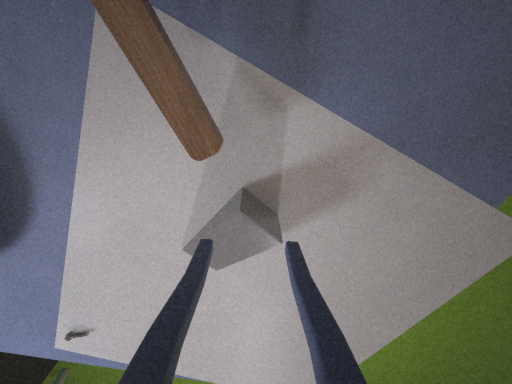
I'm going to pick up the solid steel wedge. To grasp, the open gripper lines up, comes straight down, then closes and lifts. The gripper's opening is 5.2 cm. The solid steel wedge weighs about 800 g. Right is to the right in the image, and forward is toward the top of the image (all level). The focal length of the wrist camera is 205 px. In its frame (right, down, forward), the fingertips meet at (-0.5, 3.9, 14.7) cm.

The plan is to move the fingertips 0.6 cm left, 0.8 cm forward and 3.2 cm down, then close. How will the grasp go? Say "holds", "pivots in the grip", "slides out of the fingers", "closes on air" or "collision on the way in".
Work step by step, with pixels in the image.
Open fingertips: (212, 212) and (274, 213)
Their height above the table: 2.4 cm
Way in: clear.
The fingers overlap it by 1.8 cm from their tips.
They meet a corner or a slope.
That's too steep for friction to hold.
Answer: slides out of the fingers
